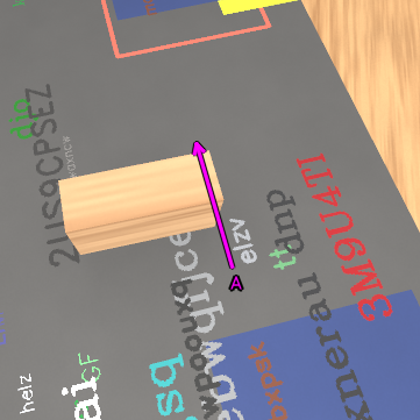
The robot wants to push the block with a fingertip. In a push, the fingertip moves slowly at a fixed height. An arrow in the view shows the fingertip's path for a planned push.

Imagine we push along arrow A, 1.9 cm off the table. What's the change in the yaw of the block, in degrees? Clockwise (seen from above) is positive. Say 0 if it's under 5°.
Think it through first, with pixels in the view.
The push goes from (232, 267) to (196, 143).
In the view, it goes mostly up.
The center of mass is at (141, 205).
The push's line passes right of the center of mass.
Pushing up, right of the center of mass, turns it counterclockwise.
Answer: -55
